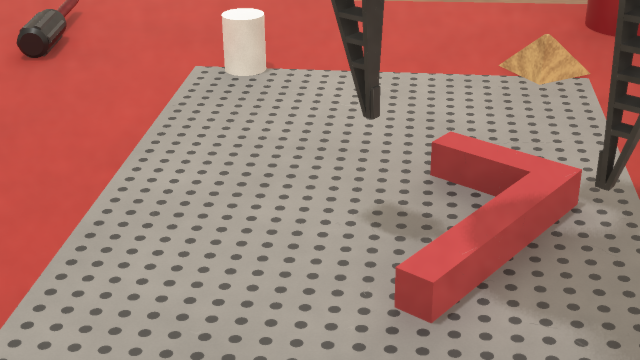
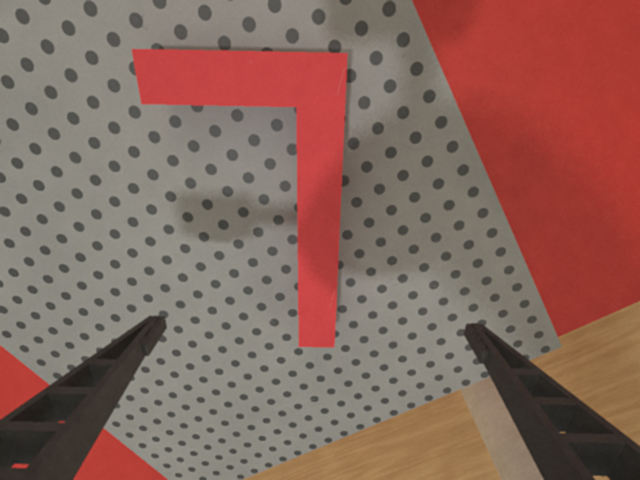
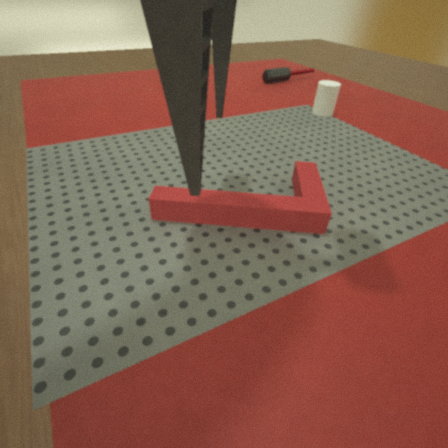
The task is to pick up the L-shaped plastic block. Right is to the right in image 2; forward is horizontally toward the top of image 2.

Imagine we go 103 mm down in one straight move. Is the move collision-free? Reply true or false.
false
